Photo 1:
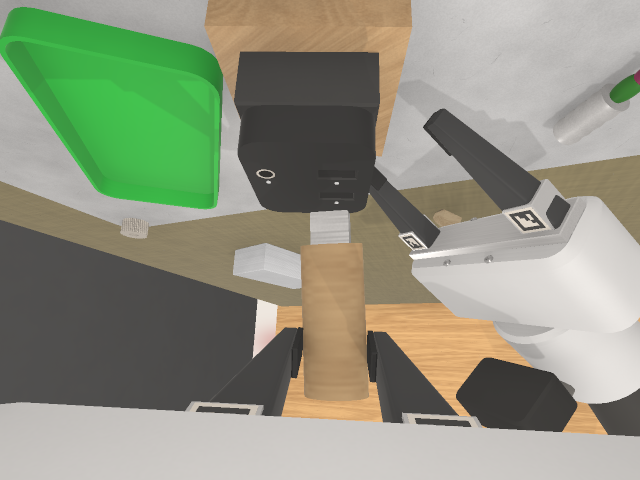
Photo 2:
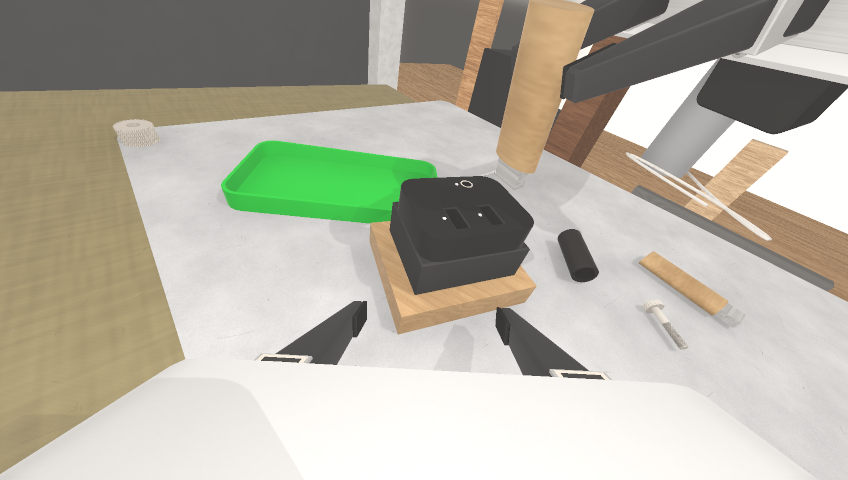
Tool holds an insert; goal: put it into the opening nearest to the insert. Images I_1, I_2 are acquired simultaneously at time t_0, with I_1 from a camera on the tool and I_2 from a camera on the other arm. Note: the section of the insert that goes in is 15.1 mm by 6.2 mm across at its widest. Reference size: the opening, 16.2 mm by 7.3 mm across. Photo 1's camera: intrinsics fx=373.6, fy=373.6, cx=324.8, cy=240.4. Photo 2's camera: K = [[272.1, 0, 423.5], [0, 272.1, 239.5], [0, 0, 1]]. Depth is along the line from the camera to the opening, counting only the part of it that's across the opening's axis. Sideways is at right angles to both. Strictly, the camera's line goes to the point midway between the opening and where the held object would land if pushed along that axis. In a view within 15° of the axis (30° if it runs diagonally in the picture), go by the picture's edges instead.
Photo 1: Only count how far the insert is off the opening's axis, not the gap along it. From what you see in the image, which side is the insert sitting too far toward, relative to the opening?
The left
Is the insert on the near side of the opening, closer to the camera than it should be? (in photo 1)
Yes
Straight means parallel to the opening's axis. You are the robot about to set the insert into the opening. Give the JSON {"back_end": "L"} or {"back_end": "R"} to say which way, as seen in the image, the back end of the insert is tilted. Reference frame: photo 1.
{"back_end": "R"}
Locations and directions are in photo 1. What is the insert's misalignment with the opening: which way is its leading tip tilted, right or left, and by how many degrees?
Left, 3 degrees
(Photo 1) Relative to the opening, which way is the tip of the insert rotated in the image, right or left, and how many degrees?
Left, 3 degrees
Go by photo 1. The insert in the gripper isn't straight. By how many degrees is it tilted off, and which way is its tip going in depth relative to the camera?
12°, tip toward the camera
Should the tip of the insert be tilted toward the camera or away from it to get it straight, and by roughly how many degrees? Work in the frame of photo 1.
Away from the camera, 12°
